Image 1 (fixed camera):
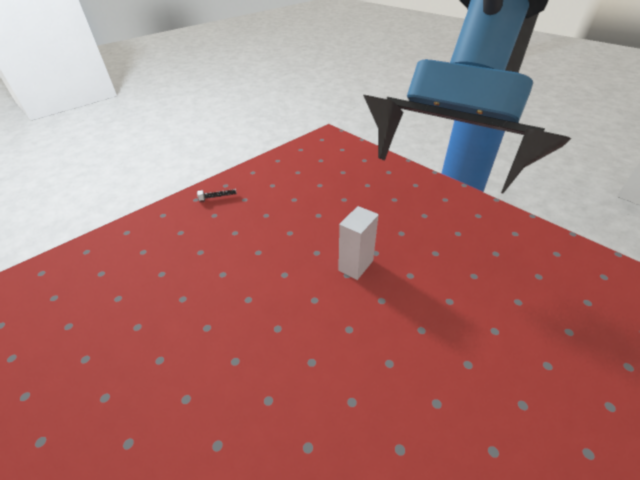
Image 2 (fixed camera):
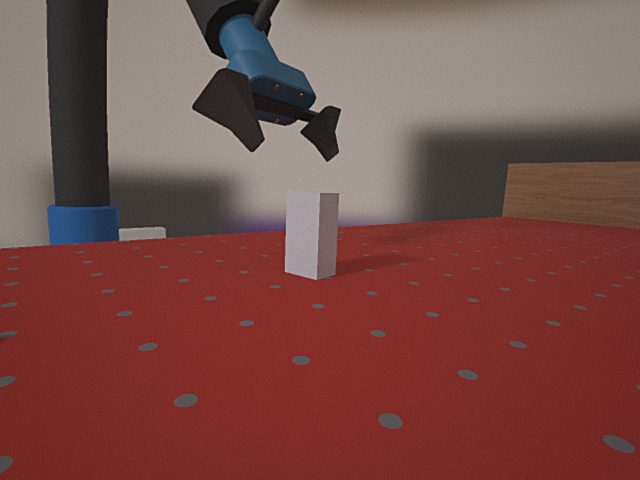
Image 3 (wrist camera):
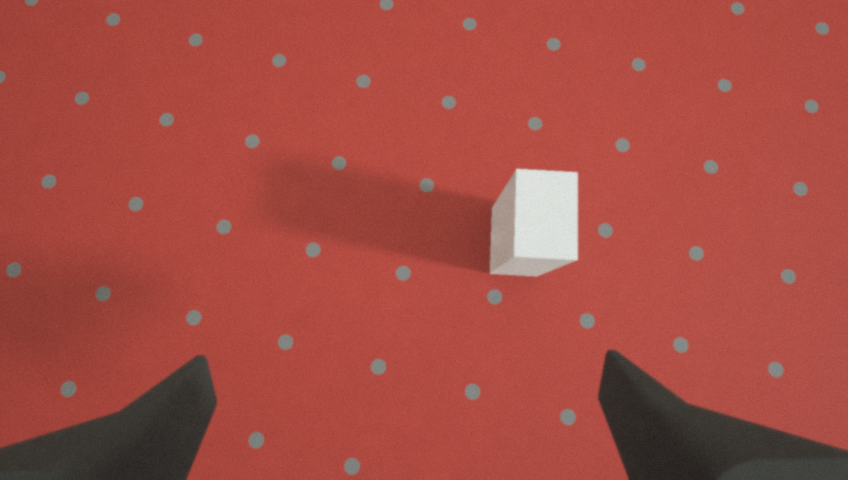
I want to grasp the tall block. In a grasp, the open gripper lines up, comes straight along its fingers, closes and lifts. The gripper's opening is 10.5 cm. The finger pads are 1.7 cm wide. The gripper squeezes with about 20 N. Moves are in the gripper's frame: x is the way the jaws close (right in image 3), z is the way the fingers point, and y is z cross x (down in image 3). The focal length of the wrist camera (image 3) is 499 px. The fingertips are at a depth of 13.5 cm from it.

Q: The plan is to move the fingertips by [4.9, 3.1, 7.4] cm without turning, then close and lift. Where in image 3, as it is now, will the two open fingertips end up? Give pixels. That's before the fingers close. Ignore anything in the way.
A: [402, 317] and [645, 314]

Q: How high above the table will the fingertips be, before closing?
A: 1.6 cm

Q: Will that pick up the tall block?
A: No.
